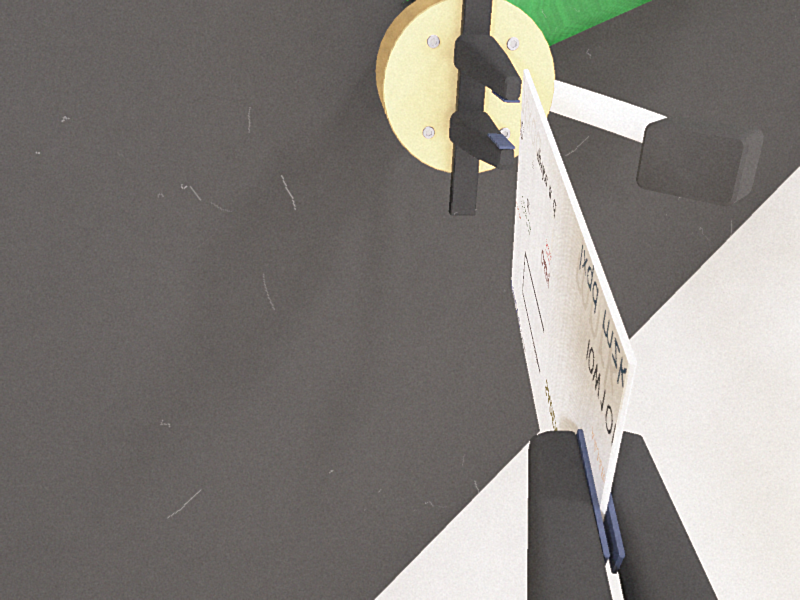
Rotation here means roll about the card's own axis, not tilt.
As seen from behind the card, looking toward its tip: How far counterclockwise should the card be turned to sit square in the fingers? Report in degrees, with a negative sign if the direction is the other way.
-3
